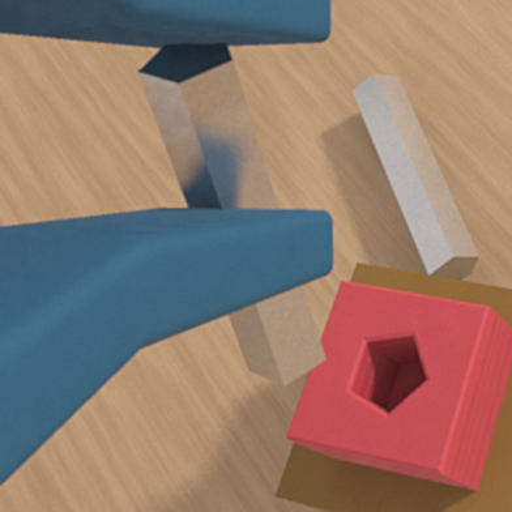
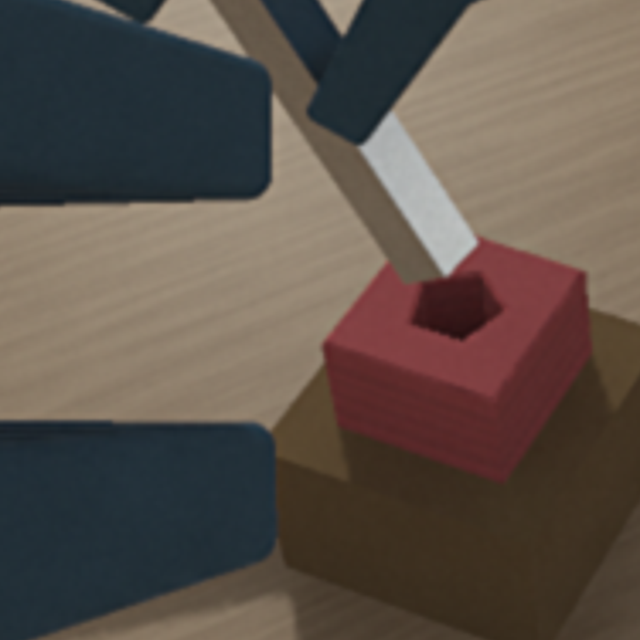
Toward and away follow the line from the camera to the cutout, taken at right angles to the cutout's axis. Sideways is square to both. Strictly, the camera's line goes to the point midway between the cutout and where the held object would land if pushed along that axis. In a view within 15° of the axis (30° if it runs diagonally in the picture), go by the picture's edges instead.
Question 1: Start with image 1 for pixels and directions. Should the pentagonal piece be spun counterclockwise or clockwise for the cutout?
Clockwise

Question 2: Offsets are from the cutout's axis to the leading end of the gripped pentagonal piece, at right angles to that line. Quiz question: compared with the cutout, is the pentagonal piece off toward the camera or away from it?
Away from it

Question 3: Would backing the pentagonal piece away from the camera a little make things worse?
Yes

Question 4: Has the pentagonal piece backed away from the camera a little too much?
Yes

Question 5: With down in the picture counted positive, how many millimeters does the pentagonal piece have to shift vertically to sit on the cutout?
-4 mm

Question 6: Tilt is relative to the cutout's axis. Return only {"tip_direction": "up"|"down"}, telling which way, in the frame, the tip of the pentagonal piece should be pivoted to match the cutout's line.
{"tip_direction": "up"}

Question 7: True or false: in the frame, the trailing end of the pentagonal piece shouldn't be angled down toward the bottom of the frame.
False
